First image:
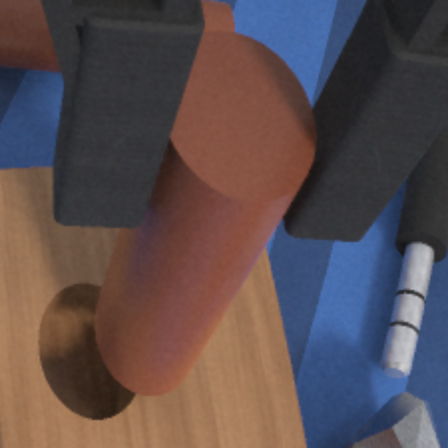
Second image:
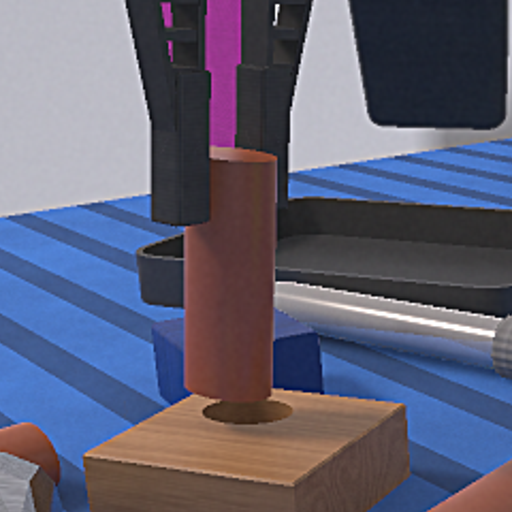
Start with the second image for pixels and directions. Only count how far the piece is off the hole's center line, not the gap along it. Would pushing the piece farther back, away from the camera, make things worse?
No
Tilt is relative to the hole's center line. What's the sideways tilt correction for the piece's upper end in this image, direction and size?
Left, 6°
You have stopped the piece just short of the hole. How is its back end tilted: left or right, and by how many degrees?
Right, 6°
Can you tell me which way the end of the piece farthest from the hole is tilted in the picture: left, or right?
Right
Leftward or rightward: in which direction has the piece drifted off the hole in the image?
Leftward
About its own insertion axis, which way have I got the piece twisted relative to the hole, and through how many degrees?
Clockwise, through 8 degrees.
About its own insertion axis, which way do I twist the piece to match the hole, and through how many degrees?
Counterclockwise, through 8 degrees.
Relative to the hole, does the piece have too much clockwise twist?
Yes.
